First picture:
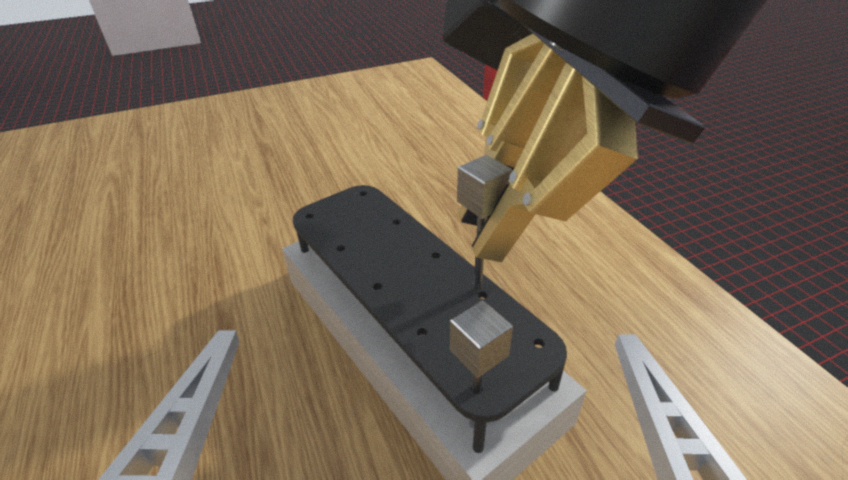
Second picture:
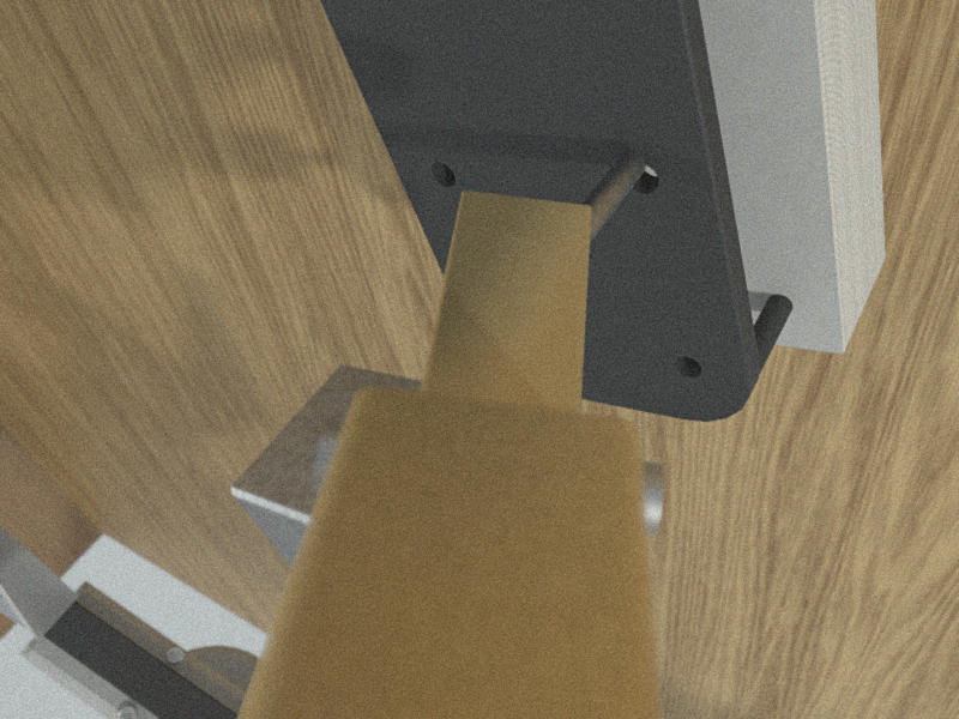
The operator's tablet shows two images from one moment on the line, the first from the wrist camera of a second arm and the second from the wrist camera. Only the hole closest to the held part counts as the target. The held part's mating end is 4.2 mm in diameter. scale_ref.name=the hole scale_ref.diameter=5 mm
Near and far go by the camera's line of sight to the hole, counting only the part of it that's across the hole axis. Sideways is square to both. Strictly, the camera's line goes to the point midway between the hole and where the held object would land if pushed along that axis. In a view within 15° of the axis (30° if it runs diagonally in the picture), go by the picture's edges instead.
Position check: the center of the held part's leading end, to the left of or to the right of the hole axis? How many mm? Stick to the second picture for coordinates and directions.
2.6 mm left
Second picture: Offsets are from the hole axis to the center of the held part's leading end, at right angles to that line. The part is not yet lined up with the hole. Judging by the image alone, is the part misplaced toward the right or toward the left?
Toward the left
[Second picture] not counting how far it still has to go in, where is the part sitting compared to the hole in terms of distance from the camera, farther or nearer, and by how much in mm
nearer, 3.0 mm
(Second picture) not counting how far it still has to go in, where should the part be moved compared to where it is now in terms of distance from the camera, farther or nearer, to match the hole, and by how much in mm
farther, 3.0 mm
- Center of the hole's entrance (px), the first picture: (482, 295)
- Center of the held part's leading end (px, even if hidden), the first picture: (477, 288)
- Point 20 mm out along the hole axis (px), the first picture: (484, 265)
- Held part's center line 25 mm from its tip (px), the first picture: (480, 250)
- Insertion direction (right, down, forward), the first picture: [0.01, 0.77, 0.64]
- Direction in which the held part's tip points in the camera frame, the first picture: [0.01, 0.77, 0.64]
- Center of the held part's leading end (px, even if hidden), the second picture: (633, 160)
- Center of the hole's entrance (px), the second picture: (642, 179)
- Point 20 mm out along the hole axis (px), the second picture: (578, 264)
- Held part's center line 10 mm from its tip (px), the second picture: (601, 201)
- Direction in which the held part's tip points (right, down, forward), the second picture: [0.52, -0.67, 0.53]
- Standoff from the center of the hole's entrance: 1.5 mm
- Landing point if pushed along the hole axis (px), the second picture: (637, 155)
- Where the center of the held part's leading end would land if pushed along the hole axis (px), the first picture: (477, 290)
